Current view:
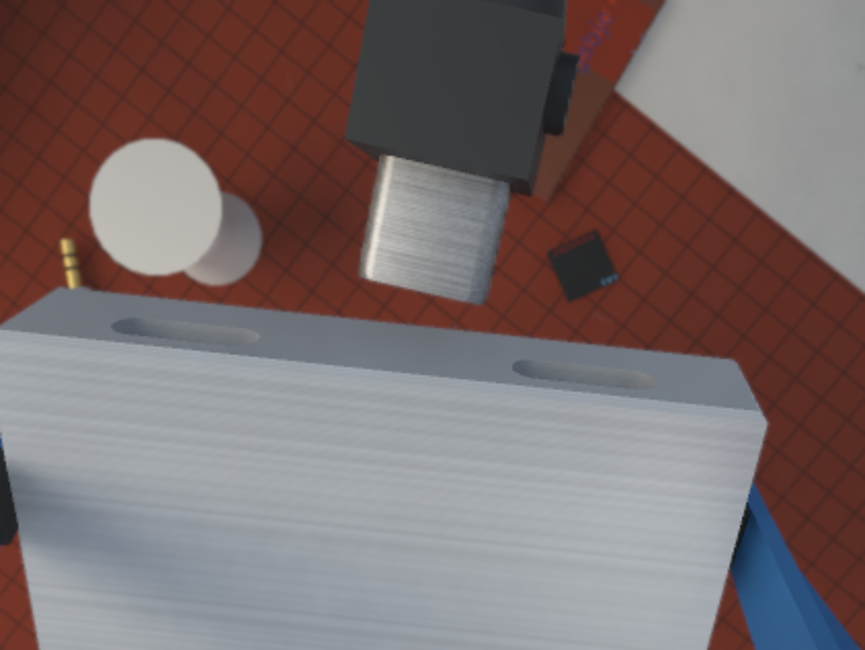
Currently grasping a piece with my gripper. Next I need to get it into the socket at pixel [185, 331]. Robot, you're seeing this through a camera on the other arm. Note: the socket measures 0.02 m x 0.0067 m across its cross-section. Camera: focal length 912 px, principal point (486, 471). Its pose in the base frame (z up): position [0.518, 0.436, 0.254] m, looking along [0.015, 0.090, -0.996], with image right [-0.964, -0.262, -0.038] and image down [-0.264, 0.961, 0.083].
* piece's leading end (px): (421, 291)
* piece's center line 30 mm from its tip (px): (466, 70)
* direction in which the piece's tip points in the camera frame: [-0.22, 0.95, 0.21]
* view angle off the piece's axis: 88°
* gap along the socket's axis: 6.2 mm
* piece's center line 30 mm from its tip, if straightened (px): (435, 61)
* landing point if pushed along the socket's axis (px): (419, 332)
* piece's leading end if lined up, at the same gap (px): (182, 287)
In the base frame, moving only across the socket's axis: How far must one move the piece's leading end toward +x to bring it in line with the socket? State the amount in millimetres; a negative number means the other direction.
29.8
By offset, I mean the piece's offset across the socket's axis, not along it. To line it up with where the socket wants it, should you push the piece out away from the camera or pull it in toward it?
Pull in
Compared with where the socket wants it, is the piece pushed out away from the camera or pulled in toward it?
Pushed out
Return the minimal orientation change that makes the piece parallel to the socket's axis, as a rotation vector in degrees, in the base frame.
[-17, 0, 6]
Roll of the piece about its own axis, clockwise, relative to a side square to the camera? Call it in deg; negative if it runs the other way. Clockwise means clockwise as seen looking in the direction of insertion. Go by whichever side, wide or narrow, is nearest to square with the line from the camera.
8
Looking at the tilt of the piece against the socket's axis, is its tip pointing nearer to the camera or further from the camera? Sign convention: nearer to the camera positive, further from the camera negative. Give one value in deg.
15
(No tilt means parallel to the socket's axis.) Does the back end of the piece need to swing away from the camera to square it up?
No
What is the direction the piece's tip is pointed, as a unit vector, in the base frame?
[-0.04, 0.99, -0.12]
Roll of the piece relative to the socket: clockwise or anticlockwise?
clockwise
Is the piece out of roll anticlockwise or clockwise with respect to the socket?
clockwise
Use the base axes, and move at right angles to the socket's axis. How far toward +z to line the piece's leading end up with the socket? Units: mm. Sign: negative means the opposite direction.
9.4
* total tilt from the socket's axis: 18°
